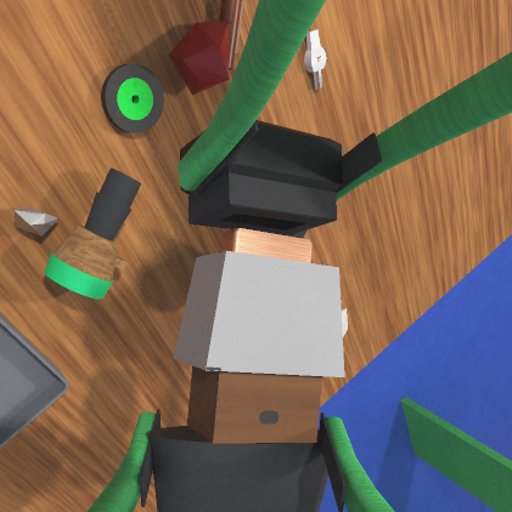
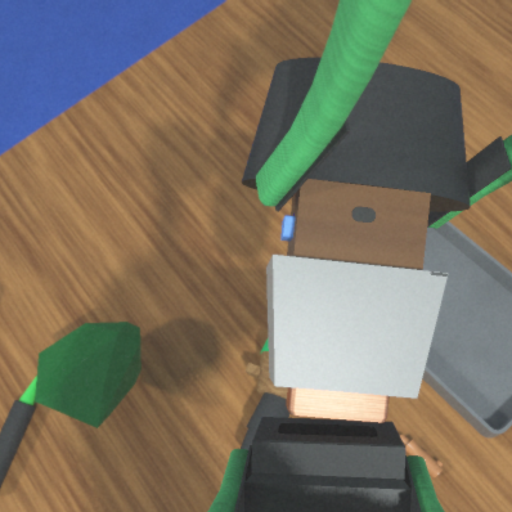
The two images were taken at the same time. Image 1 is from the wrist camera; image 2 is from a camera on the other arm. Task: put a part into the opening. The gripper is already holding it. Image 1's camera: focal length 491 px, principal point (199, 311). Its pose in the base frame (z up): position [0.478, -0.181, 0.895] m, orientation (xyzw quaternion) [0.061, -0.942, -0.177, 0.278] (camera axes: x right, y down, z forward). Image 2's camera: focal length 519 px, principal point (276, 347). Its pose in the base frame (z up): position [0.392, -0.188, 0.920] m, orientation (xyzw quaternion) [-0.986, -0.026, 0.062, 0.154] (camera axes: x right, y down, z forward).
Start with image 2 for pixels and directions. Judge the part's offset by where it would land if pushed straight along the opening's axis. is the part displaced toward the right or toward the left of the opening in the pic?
toward the right
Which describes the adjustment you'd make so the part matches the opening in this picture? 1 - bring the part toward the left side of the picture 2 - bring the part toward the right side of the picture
1
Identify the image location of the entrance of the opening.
(327, 429)
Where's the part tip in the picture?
(335, 415)
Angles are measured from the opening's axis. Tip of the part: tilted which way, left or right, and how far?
4° to the left
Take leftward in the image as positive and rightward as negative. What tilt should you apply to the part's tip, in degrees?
-4°
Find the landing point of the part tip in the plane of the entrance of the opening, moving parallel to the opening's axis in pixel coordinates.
(334, 435)
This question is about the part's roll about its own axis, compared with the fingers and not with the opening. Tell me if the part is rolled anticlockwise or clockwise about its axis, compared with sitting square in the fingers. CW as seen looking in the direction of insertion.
Clockwise
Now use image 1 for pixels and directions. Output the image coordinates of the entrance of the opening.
(263, 222)
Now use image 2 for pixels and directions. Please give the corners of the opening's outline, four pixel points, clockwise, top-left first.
(280, 422), (374, 426), (378, 437), (277, 433)
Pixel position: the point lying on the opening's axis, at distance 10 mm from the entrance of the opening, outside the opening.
(328, 391)
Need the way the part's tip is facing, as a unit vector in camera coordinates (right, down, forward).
[-0.09, 0.99, 0.04]
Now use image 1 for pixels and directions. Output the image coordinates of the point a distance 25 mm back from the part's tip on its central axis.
(259, 326)
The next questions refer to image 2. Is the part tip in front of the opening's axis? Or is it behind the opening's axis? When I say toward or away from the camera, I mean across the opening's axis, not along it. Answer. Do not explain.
In front
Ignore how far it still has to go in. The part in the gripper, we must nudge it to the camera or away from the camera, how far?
Away from the camera, 4.3 mm.
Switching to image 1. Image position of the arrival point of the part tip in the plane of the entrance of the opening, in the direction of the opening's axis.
(267, 218)
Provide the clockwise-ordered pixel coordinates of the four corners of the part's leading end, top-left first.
(223, 231), (236, 227), (312, 240), (296, 243)
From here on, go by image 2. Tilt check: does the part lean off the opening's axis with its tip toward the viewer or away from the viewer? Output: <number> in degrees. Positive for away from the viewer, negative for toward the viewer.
-7
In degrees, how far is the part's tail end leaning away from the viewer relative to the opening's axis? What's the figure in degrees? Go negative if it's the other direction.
7
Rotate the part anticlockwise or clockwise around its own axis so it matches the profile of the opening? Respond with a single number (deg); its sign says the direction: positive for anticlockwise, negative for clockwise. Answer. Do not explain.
-9
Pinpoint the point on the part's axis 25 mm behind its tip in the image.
(345, 315)
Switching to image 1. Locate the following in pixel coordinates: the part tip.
(268, 236)
